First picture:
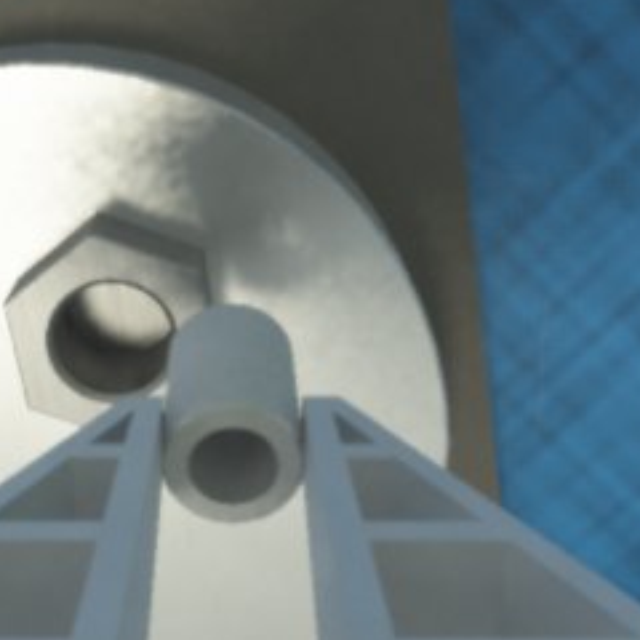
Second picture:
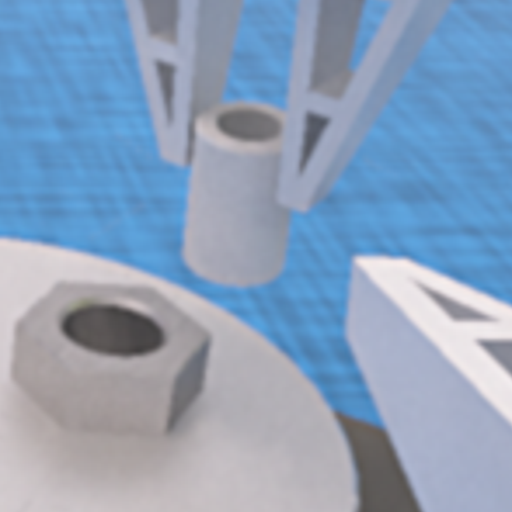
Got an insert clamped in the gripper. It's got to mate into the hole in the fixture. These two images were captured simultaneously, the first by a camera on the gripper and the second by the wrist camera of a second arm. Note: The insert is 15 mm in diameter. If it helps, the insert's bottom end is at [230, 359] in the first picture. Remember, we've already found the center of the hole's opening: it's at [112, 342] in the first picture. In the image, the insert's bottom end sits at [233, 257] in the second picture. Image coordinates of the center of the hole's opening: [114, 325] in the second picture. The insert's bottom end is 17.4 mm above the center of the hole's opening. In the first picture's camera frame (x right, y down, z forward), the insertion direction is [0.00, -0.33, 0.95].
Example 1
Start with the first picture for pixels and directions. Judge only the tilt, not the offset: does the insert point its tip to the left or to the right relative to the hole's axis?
Left
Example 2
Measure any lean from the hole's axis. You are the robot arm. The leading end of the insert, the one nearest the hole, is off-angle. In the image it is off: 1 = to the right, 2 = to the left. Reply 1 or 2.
2
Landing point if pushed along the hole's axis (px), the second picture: [217, 354]
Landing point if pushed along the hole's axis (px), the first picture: [231, 310]
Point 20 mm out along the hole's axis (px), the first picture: [96, 402]
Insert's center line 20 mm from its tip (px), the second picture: [247, 143]
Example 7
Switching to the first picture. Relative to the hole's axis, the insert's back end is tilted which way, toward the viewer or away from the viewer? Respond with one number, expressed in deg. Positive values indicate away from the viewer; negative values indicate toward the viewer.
6.6
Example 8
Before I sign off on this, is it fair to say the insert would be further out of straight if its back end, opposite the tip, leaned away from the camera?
Yes
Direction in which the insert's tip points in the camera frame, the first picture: [-0.01, -0.44, 0.90]
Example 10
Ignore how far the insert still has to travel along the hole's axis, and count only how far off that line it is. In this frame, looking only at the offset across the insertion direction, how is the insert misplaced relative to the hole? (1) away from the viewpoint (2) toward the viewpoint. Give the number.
2
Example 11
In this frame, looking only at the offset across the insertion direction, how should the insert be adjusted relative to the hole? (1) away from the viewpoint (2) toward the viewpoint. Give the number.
1
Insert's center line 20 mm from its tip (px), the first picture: [233, 450]
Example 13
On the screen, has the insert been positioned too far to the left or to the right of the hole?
It has been positioned too far to the right.
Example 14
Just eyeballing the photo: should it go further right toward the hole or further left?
It should go further left.
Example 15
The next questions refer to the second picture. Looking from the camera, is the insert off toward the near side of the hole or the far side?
Near side
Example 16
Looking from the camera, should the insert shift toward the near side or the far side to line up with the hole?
Far side
